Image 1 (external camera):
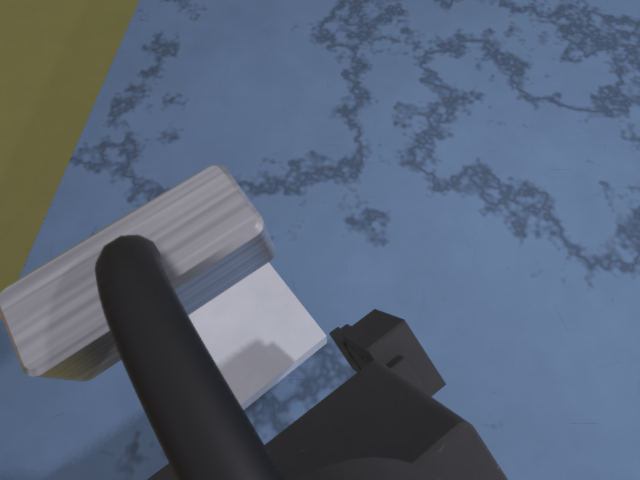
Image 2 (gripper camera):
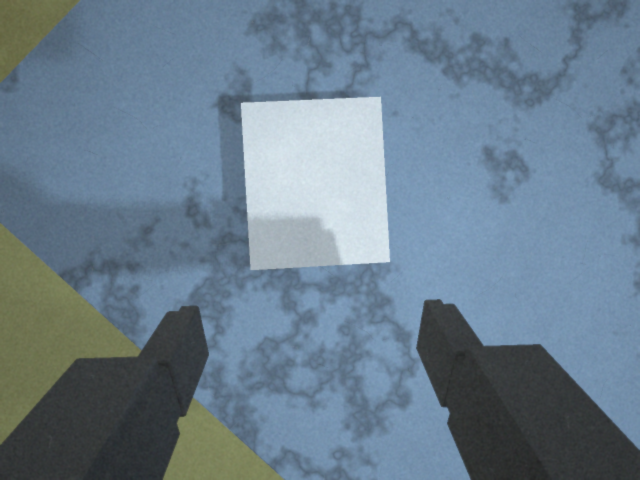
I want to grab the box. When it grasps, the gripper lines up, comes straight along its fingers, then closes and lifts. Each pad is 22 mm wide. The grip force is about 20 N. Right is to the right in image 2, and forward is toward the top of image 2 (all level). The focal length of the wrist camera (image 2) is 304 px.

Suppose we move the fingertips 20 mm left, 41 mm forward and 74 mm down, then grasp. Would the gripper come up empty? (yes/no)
yes
